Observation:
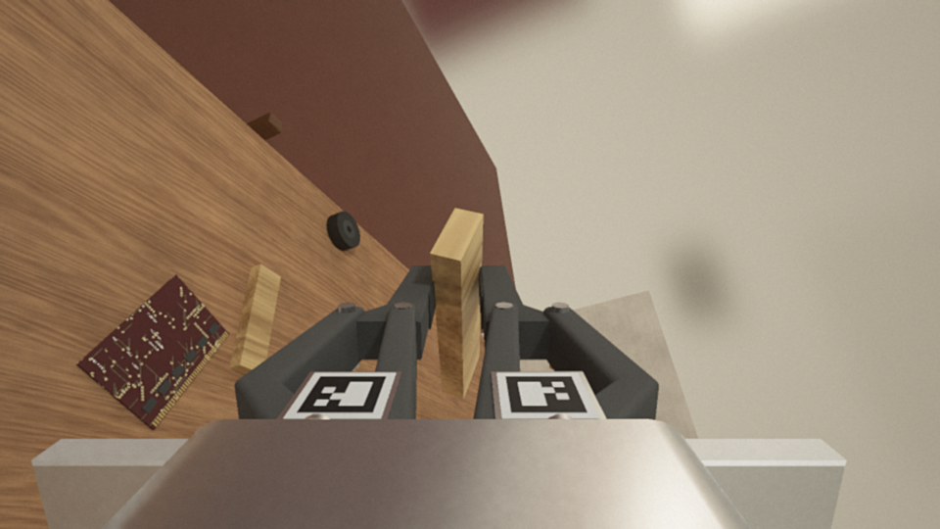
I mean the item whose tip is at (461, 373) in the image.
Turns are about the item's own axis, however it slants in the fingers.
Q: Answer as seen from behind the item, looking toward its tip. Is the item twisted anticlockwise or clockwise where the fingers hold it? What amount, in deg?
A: Clockwise, 18°

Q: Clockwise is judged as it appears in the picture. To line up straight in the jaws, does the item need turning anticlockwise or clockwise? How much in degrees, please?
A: Anticlockwise, 18°

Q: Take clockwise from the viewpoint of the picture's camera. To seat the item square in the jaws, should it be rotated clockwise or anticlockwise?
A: Anticlockwise

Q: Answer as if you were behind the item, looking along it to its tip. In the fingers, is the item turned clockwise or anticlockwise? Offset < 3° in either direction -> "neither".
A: Clockwise
